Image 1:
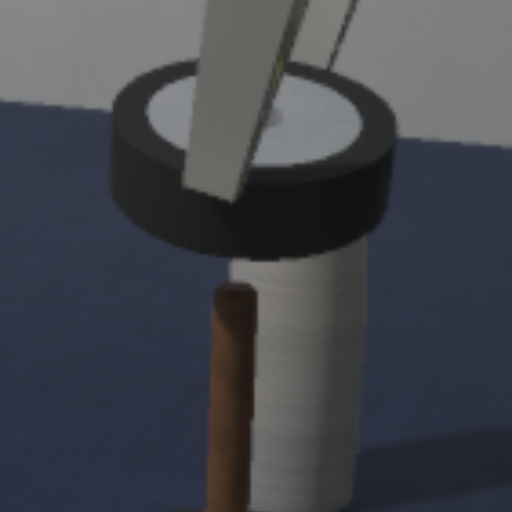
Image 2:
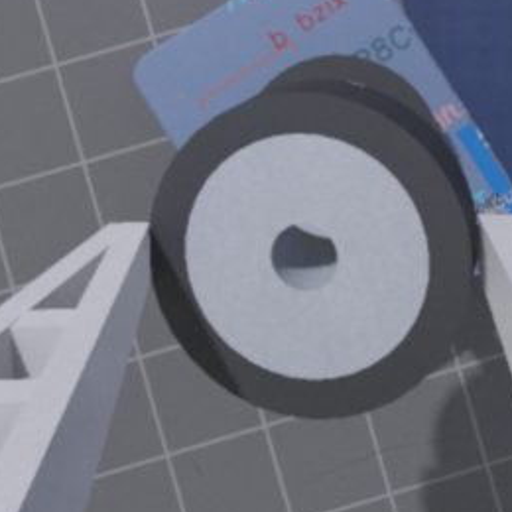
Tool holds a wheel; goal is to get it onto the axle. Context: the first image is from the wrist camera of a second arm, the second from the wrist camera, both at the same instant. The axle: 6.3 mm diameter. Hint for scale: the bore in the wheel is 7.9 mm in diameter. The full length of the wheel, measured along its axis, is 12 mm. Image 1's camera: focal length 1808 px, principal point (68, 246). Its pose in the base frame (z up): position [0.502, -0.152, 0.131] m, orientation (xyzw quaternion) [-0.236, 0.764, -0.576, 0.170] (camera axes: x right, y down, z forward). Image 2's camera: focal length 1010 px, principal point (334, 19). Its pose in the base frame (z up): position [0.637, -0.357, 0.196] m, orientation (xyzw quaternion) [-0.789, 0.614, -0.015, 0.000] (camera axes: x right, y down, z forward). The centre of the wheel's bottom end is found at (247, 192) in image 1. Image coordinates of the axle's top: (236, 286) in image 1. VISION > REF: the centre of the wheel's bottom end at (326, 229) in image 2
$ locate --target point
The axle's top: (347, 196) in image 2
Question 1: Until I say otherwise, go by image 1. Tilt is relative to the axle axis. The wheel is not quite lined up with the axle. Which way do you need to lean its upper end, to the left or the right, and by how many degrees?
To the left, 2°
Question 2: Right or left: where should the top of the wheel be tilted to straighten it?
left
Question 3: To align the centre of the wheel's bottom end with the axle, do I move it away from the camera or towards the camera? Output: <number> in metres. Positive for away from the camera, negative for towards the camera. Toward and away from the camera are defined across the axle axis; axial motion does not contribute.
0.0035
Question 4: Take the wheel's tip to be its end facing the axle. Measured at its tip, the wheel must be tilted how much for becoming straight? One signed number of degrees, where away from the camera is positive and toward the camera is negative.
-14°
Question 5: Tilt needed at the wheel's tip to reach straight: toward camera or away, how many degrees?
Toward, 14°
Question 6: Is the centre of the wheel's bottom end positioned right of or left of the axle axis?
Right
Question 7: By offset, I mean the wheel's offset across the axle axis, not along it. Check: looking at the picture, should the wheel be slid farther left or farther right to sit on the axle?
Farther left
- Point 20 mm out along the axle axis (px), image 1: (241, 147)
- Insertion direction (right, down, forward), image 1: [-0.01, 0.96, 0.28]
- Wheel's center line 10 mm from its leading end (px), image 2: (307, 253)
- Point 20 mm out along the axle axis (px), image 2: (353, 222)
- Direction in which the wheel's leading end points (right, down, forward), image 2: [0.21, -0.07, 0.98]
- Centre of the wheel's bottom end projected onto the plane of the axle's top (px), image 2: (324, 209)
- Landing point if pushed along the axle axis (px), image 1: (243, 294)
